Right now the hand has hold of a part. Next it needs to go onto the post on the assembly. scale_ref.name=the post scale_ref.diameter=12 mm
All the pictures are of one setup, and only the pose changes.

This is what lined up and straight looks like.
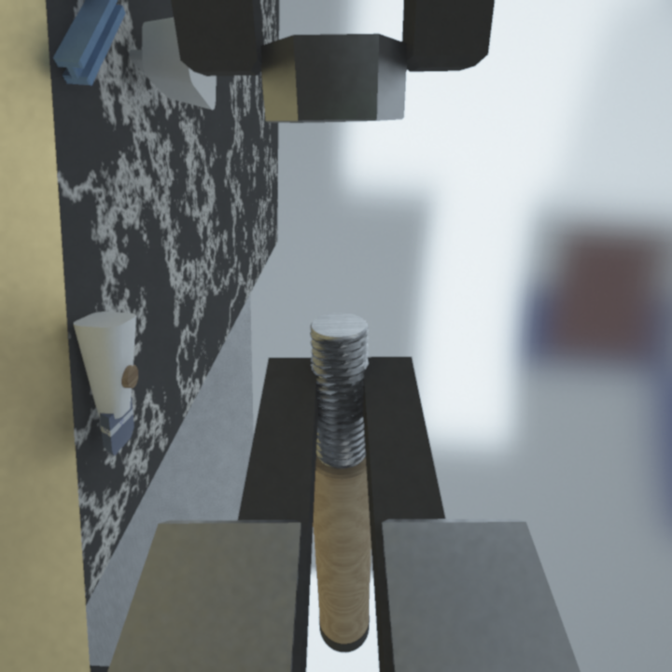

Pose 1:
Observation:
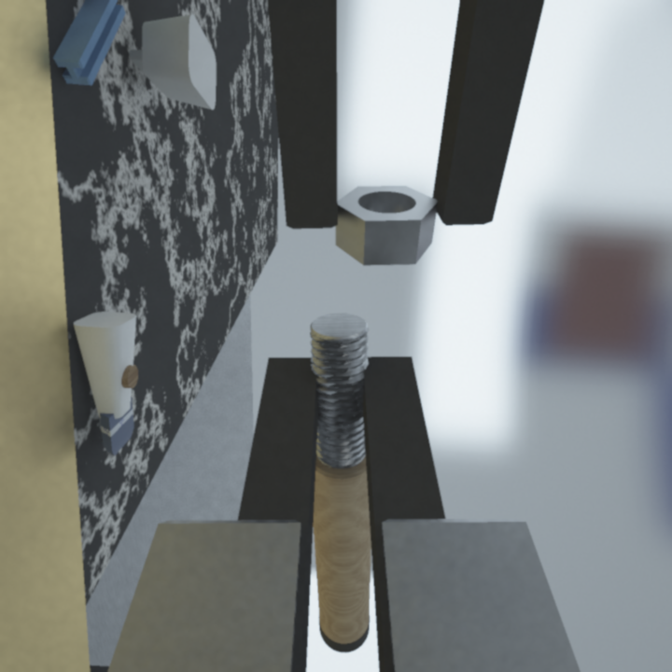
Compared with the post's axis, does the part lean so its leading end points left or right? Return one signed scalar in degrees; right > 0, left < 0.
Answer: -1
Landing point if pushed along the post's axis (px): [382, 287]
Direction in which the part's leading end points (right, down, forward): [0.01, 0.78, 0.63]

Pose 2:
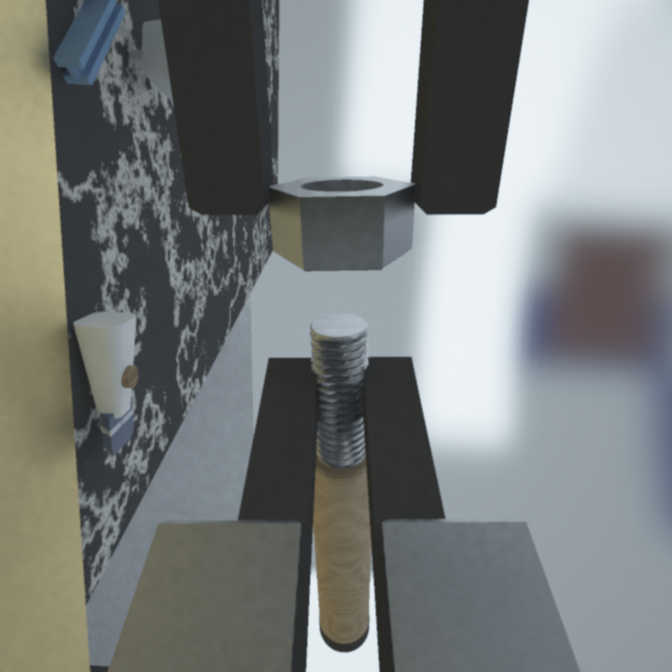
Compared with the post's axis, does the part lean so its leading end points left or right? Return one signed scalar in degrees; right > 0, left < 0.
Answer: 0
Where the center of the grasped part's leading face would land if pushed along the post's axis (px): [343, 347]
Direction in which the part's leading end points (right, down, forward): [0.02, 0.89, 0.46]

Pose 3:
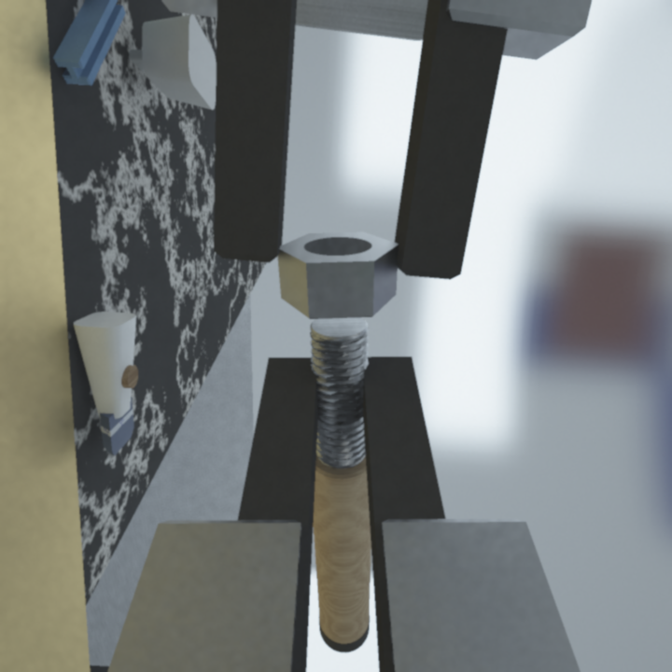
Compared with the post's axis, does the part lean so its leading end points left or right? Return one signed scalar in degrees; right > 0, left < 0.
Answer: 0
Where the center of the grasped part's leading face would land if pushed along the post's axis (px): [339, 324]
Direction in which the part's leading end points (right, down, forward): [0.02, 0.89, 0.46]
